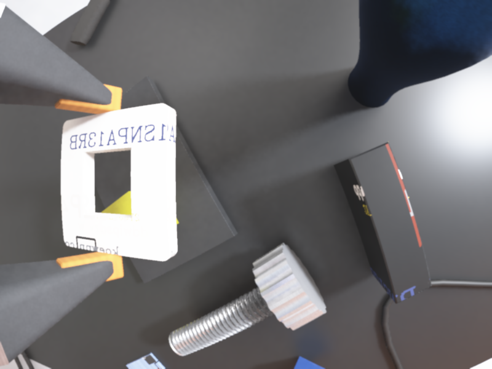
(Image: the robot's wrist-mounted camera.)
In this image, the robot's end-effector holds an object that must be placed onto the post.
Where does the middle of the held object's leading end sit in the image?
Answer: (116, 182)
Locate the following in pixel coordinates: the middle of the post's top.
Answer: (123, 222)
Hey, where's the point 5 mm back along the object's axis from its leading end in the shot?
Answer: (106, 182)
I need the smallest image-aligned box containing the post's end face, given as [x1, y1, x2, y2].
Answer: [100, 191, 149, 252]
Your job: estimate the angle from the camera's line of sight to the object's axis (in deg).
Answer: 38.6°
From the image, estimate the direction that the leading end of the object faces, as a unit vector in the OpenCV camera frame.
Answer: [0.18, -0.01, 0.98]
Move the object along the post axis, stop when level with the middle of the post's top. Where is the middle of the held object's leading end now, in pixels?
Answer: (153, 182)
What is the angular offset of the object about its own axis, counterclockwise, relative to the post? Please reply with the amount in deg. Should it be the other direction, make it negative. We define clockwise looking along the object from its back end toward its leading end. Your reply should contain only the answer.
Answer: -30.4
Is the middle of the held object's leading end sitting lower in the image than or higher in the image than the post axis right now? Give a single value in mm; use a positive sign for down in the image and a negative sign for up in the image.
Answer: -15.6
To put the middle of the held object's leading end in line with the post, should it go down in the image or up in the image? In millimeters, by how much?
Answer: down, 15.6 mm
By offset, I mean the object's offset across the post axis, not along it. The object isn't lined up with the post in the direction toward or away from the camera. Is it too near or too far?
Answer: Too near
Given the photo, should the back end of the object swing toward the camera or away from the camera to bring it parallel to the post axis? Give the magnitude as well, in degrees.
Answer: 0.0°
